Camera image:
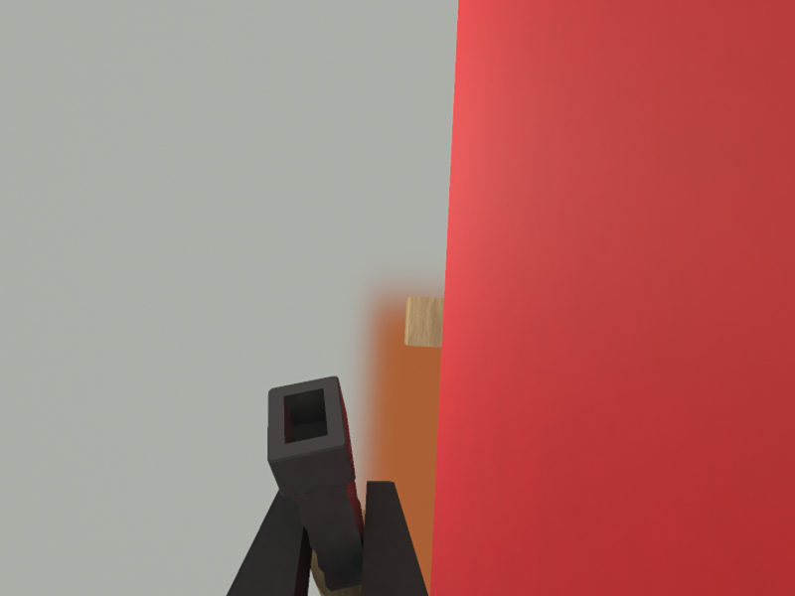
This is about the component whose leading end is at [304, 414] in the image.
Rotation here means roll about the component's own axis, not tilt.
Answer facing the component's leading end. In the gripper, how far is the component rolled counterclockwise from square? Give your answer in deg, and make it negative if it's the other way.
10.4
